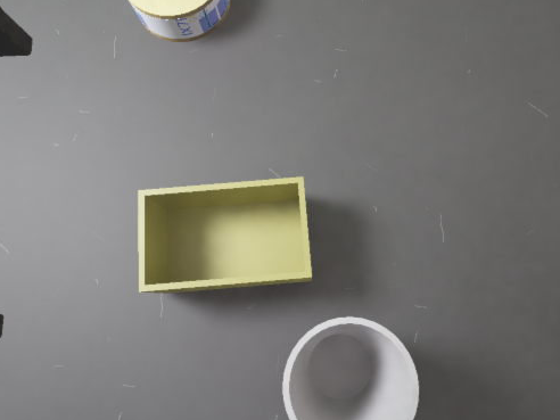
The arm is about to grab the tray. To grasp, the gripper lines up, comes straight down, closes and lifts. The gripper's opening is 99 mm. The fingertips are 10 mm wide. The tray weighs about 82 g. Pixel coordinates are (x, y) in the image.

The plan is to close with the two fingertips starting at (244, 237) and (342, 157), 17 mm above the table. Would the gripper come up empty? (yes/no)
no
